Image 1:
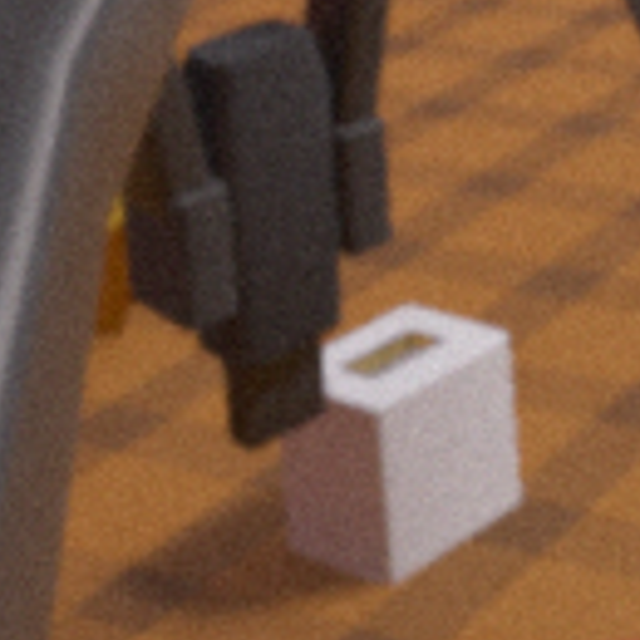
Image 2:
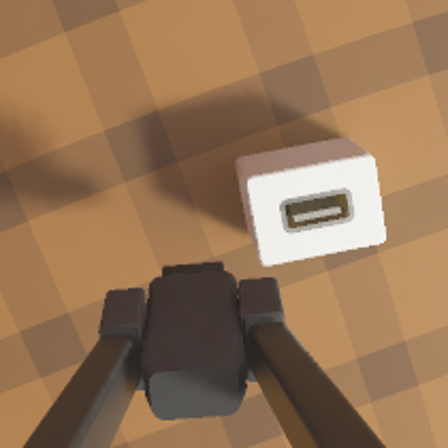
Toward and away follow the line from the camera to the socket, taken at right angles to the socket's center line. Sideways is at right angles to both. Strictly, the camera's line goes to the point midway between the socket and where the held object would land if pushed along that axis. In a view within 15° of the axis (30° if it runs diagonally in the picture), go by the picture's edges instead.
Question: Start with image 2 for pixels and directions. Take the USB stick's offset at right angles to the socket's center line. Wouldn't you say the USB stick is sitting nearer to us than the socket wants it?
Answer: No
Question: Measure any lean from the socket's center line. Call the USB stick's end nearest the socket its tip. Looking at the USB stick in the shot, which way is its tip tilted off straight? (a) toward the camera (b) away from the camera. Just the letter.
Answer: a
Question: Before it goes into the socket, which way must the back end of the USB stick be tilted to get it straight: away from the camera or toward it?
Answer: The back end must be tilted 4° toward the camera.
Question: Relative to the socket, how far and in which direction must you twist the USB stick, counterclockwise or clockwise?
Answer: Twist it 7° counterclockwise.
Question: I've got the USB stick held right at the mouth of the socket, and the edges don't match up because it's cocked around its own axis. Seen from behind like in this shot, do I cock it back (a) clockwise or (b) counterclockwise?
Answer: b
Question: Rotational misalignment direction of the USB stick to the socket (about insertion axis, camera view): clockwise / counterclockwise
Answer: clockwise
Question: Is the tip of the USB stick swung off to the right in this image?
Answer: Yes.
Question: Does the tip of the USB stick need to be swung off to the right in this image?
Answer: No.
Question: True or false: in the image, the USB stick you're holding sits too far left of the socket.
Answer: True
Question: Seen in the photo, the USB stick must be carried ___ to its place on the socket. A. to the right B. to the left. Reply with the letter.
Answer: A
